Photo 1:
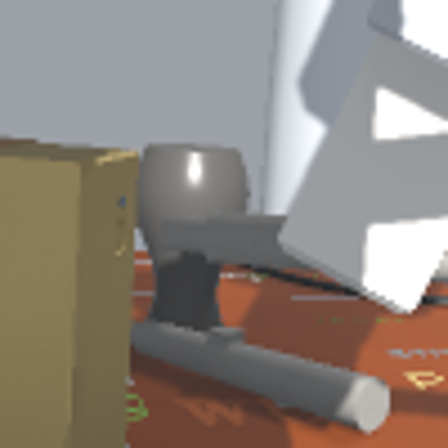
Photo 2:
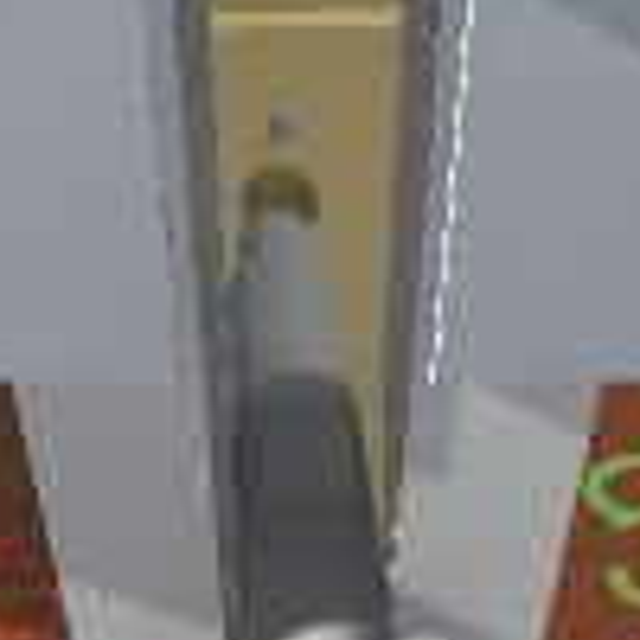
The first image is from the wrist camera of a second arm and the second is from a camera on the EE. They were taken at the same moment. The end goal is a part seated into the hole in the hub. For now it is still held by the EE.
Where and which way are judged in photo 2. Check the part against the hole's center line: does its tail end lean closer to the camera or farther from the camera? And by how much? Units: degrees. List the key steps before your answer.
If it were straight, the part would be seen about 29° from end-on
It's seen about 29° from end-on
Its tail end leans 29 - 29 = 0°
So: 0°

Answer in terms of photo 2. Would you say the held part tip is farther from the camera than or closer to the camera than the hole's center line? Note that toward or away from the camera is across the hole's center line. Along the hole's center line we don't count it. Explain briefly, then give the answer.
Photo 2: tip at [275, 244], hole at [279, 206]
Photo 1: tip at [164, 233], hole at [119, 236]
Let g be the gap along the axis, d the offset away from photo 2's camera, and s the offset to the right in photo 2
s ≈ -0.4 mm
In photo 2 it looks 2.6 mm out along the axis: 0.48 g + 0.88 d = 2.6
In photo 1 it looks 7.4 mm out along the axis: 0.95 g + 0.06 d + 0.31 s = 7.4
Solving: g = 8.0 mm, d = -1.4 mm
So: Closer

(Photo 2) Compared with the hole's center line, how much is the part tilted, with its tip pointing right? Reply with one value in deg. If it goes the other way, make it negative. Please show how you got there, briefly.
Tip at [275, 244]
30 mm back along its center line: [300, 479]
If it were straight, that would be at [281, 483]
The difference has a component of 18.3 px right
At about 14.65 px/mm, that's 18.3 / 14.65 = 1.2 mm
Its tail end leans asin(1.2 / 30) = 2° that way, so its tip points left
So: -2

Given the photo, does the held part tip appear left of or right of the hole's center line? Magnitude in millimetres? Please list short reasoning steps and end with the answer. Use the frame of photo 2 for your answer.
Tip at [275, 244], hole at [279, 206]
Gap along the axis ≈ 8.0 mm
Pushed straight in, it lands at [273, 189]
Its miss has a component of 4.9 px left
Scale that way ≈ 12.59 px/mm
Offset = 4.9 / 12.59 = 0.4 mm
So: Left, 0.4 mm
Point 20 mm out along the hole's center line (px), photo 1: [232, 246]
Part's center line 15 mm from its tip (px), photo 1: [250, 239]
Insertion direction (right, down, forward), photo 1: [-0.98, -0.08, 0.16]
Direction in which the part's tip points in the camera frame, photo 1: [-0.99, -0.07, 0.12]
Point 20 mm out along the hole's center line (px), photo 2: [283, 350]
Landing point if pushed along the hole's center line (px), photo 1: [119, 229]
